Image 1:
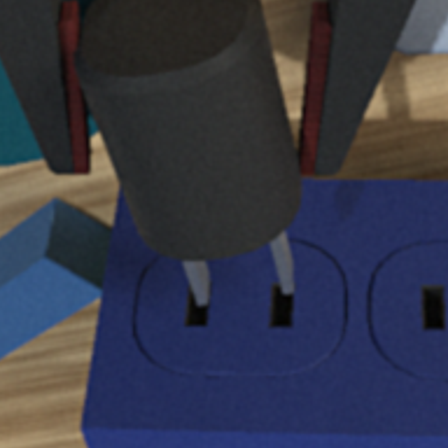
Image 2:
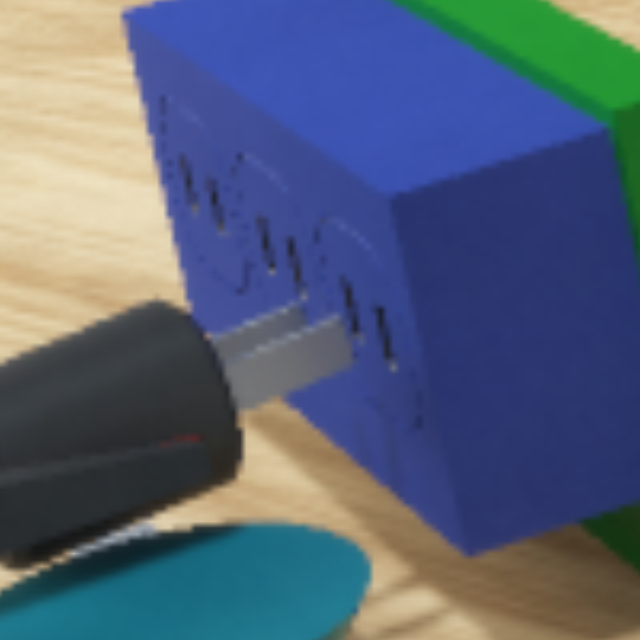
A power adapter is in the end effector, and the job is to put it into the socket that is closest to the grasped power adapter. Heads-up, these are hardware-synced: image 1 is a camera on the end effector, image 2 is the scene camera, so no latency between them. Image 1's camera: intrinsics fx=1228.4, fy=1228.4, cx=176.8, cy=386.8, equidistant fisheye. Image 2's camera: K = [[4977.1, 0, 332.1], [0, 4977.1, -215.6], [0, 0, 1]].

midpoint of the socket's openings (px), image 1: [239, 304]
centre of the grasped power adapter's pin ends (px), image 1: [246, 284]
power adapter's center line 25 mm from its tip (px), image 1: [209, 164]
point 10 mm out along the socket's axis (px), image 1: [234, 263]
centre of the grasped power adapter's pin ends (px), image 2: [327, 332]
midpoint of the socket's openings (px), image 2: [368, 323]
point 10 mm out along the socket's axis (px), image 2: [294, 346]
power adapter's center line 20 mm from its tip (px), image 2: [188, 391]
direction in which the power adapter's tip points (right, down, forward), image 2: [0.87, -0.33, 0.38]
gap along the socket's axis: 5.0 mm
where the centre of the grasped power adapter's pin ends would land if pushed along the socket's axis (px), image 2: [364, 320]
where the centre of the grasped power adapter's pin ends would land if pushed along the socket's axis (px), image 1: [248, 304]
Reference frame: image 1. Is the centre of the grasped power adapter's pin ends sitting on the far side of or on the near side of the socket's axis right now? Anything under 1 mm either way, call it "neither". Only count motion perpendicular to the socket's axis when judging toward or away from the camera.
neither
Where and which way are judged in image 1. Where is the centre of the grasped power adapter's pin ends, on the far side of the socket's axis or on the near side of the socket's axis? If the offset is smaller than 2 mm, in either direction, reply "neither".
neither
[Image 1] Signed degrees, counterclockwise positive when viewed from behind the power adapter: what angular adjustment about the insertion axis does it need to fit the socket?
-5
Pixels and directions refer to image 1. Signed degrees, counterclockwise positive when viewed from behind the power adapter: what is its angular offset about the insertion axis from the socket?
+5
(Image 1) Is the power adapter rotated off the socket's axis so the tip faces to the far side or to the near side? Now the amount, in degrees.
4° to the near side
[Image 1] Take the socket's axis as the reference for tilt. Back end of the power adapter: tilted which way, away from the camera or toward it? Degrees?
Away from the camera, 4°
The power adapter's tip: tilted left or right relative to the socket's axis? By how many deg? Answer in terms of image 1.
7° right
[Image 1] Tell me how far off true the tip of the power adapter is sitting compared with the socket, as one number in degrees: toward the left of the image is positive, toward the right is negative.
-7°
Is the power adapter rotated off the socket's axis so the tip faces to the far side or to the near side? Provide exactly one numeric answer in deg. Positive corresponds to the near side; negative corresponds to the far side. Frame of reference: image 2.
-6
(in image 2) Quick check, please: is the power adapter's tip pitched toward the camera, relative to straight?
No
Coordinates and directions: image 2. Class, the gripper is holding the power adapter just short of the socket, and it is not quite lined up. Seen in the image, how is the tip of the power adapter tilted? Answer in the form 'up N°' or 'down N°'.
up 5°
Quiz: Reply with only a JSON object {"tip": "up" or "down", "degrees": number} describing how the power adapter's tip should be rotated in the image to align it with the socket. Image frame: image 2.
{"tip": "down", "degrees": 5}
